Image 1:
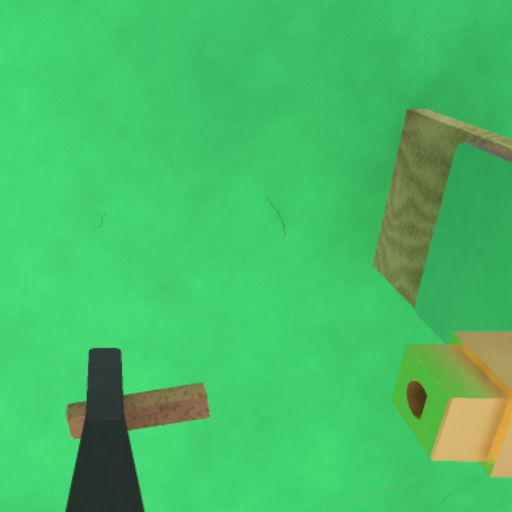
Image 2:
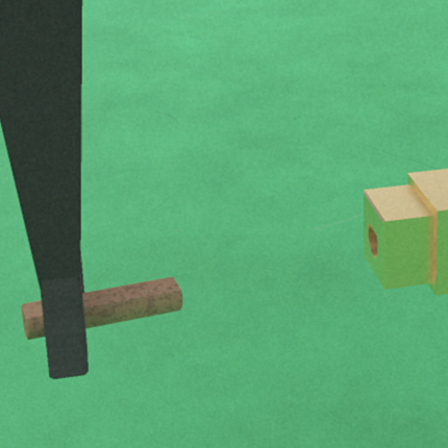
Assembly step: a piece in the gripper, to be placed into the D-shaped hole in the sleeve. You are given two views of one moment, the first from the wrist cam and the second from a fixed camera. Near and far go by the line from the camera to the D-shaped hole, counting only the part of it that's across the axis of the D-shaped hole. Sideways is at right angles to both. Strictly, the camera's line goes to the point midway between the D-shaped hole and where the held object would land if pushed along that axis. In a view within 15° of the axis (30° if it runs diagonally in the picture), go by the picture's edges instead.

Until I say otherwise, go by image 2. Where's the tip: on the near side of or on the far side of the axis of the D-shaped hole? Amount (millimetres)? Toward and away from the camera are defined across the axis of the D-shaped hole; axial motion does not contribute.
1.8 mm to the near side
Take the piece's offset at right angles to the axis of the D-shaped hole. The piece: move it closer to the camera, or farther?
Farther
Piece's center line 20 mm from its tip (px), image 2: (83, 309)
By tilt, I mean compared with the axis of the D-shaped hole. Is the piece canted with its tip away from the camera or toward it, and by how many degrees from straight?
Tip away from the camera, 10°
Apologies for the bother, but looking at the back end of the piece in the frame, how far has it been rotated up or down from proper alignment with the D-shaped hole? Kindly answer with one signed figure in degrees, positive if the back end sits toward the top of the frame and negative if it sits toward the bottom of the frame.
-3°
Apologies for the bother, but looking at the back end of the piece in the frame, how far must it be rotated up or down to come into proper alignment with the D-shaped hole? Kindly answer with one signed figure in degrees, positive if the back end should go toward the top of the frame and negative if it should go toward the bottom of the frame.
+3°
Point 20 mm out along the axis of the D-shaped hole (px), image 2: (284, 249)
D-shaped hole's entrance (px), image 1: (417, 399)
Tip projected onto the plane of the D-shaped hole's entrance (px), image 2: (378, 266)
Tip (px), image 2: (178, 292)
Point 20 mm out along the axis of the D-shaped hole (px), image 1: (324, 399)
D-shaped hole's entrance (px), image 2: (372, 238)
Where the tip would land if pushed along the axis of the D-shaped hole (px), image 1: (401, 401)
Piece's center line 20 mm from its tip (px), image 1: (119, 413)
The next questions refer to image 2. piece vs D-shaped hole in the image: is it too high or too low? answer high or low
low
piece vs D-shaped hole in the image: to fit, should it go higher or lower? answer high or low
high
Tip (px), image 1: (206, 399)
